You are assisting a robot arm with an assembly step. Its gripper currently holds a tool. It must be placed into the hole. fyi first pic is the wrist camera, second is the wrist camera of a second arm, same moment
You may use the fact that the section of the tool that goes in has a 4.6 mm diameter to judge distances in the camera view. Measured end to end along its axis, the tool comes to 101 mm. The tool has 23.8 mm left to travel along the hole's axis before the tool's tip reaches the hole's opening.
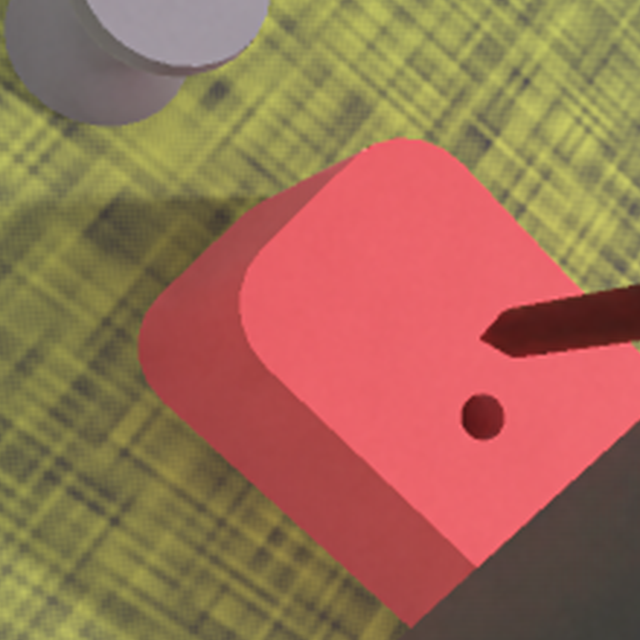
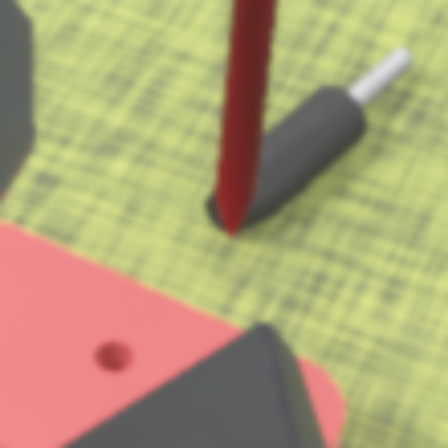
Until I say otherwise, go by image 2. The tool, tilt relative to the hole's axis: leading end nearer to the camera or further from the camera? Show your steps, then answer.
Leading end at (230, 237)
20 mm back along its center line: (245, 94)
If it were straight, that would be at (246, 101)
The difference has a component of 7.6 px further from the camera
At about 6.59 px/mm, that's 7.6 / 6.59 = 1.2 mm
Its tail end leans asin(1.2 / 20) = 3° that way, so its leading end points nearer to the camera
Answer: Nearer

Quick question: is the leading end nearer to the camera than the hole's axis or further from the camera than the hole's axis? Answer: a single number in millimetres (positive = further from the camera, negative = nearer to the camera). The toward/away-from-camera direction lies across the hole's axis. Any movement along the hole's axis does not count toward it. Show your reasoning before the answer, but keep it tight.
Image 2: leading end at (230, 237), hole at (114, 356)
Image 1: leading end at (483, 338), hole at (482, 417)
Let g be the gap along the axis, d the offset away from image 2's camera, and s the offset to the right in image 2
s ≈ 12.2 mm
In image 2 it looks 13.8 mm out along the axis: 0.64 g + 0.77 d - 0.03 s = 13.8
In image 1 it looks 1.5 mm out along the axis: 0.44 g - 0.43 d - 0.79 s = 1.5
Solving: g = 23.9 mm, d = -1.5 mm
Answer: -1.5
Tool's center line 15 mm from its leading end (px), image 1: (559, 325)
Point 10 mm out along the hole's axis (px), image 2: (117, 302)
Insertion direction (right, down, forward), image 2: [0.02, 0.65, 0.76]
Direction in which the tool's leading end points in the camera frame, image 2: [0.02, 0.69, 0.72]
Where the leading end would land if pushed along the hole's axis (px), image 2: (214, 373)
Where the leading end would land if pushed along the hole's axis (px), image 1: (379, 367)

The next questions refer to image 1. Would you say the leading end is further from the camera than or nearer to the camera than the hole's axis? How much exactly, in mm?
Nearer, 9.7 mm
